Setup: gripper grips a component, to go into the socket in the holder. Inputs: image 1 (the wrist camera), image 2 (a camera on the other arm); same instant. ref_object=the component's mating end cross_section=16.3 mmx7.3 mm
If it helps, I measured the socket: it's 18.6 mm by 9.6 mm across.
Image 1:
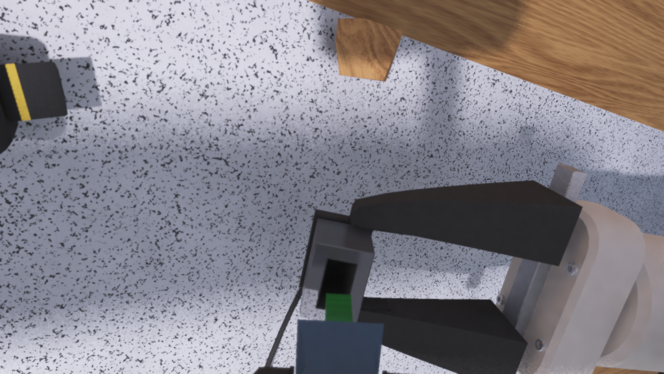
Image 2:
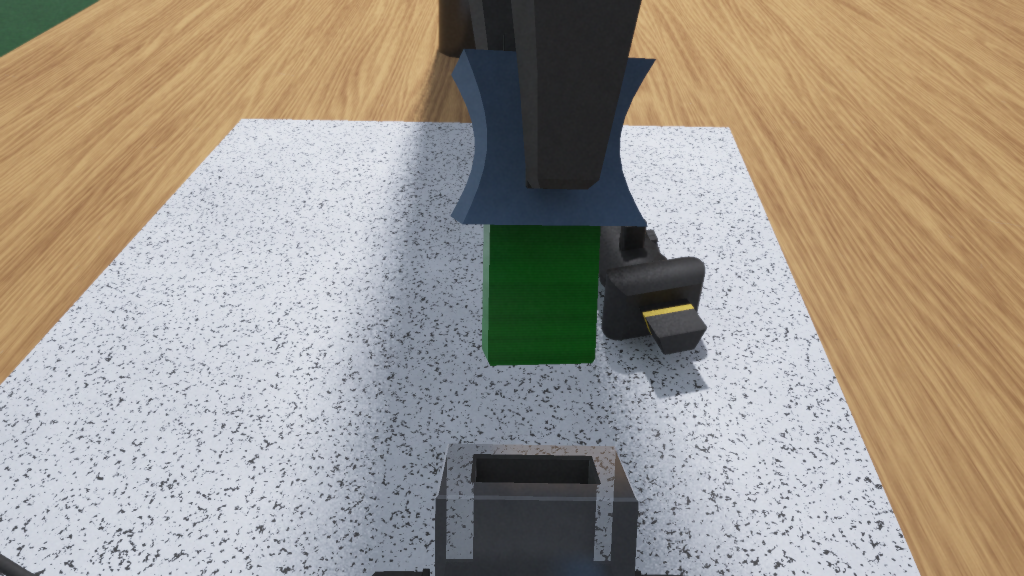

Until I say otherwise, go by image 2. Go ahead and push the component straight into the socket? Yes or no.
No. Twist the component 9° clockwise, as seen from its tail end. Then guide it straight in.

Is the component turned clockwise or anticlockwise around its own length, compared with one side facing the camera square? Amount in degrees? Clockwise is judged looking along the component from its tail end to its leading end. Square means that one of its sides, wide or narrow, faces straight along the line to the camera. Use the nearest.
12° anticlockwise

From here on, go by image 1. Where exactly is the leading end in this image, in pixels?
[336, 316]

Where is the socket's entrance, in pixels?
[336, 286]

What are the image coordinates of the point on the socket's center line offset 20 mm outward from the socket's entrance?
[336, 320]

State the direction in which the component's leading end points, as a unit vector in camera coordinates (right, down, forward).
[0.00, -0.30, 0.96]

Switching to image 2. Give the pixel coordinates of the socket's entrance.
[534, 468]

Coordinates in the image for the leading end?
[537, 358]

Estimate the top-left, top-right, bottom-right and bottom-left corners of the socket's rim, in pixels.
[476, 455], [589, 457], [597, 482], [474, 480]

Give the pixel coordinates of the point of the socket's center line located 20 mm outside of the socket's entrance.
[537, 344]

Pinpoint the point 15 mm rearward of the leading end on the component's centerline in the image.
[539, 261]

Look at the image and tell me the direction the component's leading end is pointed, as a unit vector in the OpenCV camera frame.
[-0.02, 0.99, 0.15]

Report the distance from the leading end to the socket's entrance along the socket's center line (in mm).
17.8

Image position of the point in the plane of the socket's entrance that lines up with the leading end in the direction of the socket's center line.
[534, 468]

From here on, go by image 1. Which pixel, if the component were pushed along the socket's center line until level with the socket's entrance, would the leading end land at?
[336, 286]

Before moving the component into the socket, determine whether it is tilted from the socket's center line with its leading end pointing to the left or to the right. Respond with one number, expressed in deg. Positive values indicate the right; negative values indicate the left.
0

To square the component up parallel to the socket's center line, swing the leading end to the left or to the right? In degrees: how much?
0°
